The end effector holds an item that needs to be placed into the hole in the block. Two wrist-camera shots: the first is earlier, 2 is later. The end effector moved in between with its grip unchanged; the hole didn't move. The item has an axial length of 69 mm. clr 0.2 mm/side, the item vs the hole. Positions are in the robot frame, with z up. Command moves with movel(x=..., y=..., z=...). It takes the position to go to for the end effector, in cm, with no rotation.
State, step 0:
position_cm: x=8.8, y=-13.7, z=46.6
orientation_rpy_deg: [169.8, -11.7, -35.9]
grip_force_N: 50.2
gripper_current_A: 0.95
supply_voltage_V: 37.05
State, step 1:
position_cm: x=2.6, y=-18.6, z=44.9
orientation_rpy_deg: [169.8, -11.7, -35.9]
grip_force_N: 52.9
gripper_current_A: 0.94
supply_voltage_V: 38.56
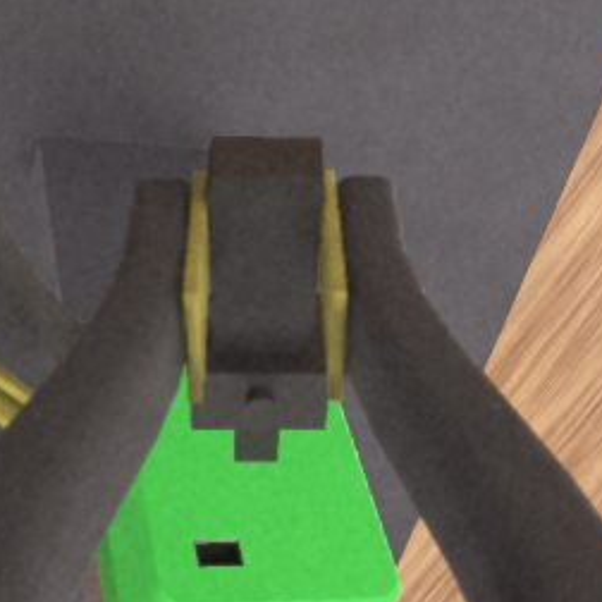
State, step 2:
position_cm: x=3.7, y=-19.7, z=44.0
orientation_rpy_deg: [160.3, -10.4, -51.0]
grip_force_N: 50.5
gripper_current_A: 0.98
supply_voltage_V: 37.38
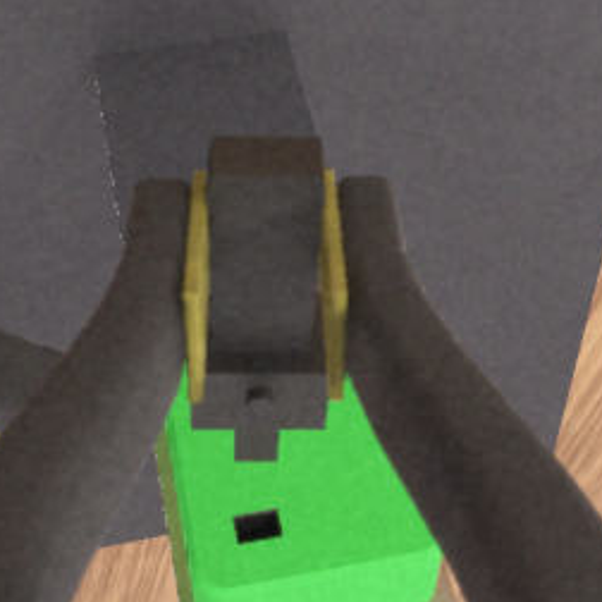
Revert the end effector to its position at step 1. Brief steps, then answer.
Now at x=3.7, y=-19.7, z=44.0
Move by x=-1.1, y=1.1, z=0.9
x: 3.7 - 1.1 = 2.6
y: -19.7 + 1.1 = -18.6
z: 44.0 + 0.9 = 44.9
Final answer: movel(x=2.6, y=-18.6, z=44.9)
